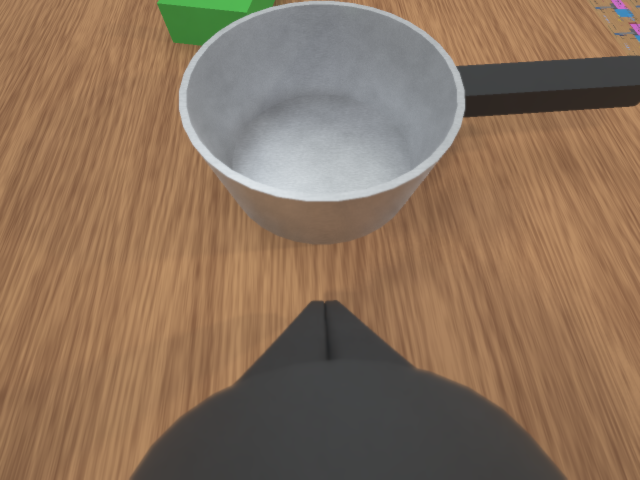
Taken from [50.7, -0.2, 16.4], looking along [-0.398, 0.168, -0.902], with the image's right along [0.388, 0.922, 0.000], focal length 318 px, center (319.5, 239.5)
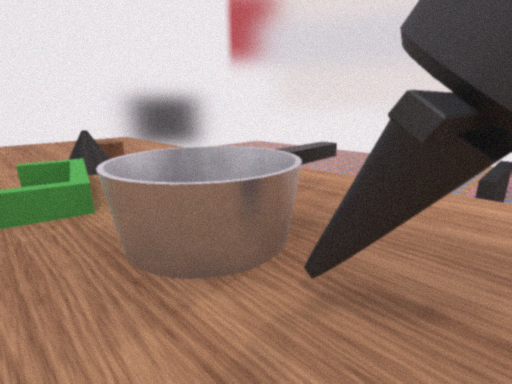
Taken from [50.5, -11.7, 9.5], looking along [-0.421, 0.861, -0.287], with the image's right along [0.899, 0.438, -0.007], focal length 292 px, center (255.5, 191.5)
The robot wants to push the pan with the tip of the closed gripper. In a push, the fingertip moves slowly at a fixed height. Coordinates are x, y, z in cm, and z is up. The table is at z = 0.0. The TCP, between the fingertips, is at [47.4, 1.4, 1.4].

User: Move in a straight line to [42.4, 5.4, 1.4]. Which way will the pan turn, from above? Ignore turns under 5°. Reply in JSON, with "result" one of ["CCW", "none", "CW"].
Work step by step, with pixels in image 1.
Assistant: The push goes from [324, 306] to [355, 196].
In image 1, it goes mostly up.
The center of mass is at [333, 135]. Projected to the push's height, it's at [332, 144].
The push's line passes right of the center of mass.
Pushing up, right of the center of mass, turns it counterclockwise.
Answer: {"result": "CCW"}
